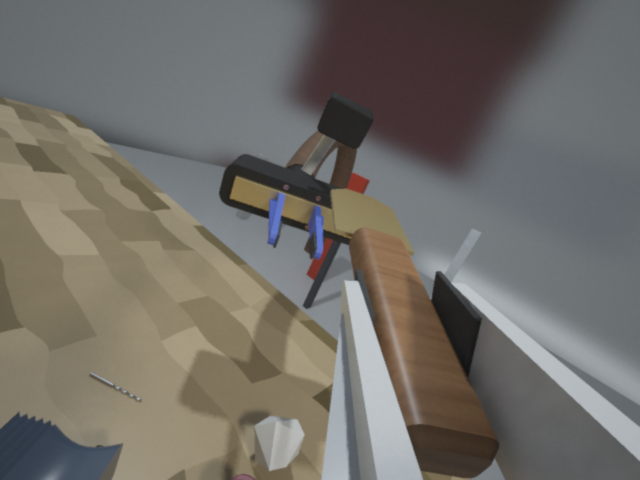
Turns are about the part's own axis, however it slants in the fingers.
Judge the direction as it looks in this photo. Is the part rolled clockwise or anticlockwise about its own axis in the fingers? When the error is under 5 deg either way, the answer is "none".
Clockwise
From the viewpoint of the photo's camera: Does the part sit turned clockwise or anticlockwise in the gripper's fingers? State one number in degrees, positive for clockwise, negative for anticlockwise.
+18
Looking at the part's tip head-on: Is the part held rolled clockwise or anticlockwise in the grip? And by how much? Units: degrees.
Anticlockwise, 18 deg
